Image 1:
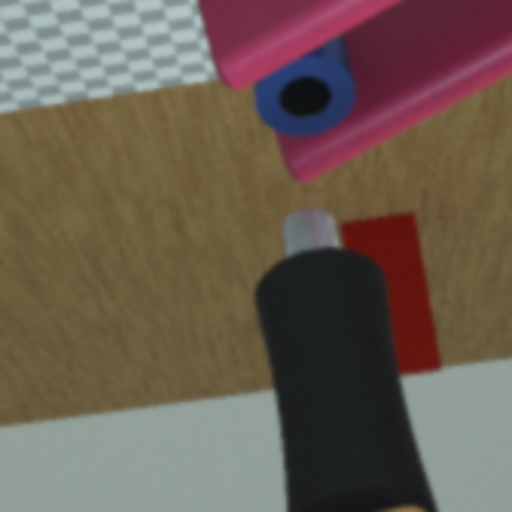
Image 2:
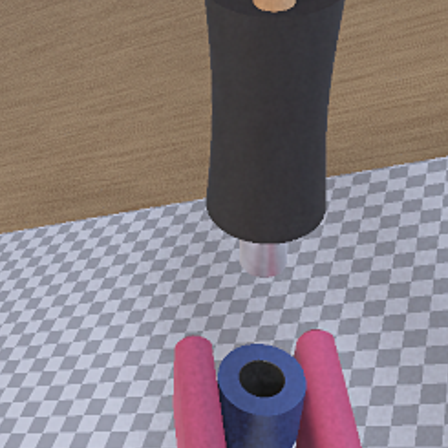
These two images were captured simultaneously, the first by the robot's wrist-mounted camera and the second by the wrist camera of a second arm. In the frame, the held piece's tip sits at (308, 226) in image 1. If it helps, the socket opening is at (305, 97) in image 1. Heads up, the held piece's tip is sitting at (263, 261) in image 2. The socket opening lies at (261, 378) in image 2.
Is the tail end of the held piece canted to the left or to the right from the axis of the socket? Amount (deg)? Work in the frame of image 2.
Left, 3°

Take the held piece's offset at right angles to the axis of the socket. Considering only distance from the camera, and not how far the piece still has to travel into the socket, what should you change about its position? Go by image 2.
Move it closer to the camera

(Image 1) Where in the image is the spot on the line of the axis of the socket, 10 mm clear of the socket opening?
(314, 151)

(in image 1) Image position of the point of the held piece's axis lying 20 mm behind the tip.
(334, 367)

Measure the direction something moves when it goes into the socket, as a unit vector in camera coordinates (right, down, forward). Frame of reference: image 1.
[-0.04, -0.67, 0.75]

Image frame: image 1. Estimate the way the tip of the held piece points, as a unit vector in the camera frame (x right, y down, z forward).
[-0.06, -0.70, 0.71]

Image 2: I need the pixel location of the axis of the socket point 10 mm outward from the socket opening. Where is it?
(268, 330)

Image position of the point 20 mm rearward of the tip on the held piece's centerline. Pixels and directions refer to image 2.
(268, 135)

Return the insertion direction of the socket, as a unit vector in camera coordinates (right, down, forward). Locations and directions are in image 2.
[0.01, 0.78, 0.62]

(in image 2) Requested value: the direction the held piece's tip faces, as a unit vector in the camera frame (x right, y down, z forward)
[0.07, 0.78, 0.62]

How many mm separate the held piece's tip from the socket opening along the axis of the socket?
20.0 mm

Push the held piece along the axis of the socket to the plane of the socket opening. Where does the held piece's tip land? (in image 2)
(250, 363)

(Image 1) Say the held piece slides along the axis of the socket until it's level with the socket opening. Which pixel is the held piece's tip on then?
(290, 113)
